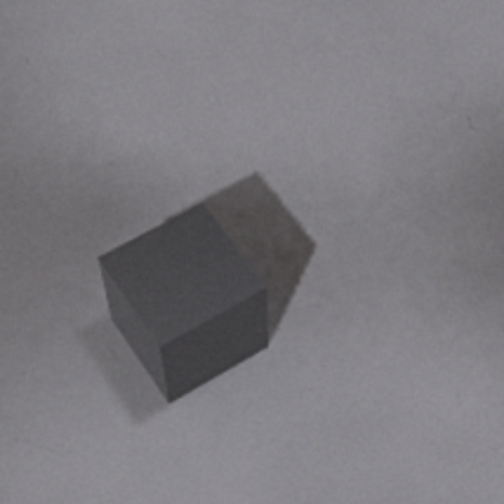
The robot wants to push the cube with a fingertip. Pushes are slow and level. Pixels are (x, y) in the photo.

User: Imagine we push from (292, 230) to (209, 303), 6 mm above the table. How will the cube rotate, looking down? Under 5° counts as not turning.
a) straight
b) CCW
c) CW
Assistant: a
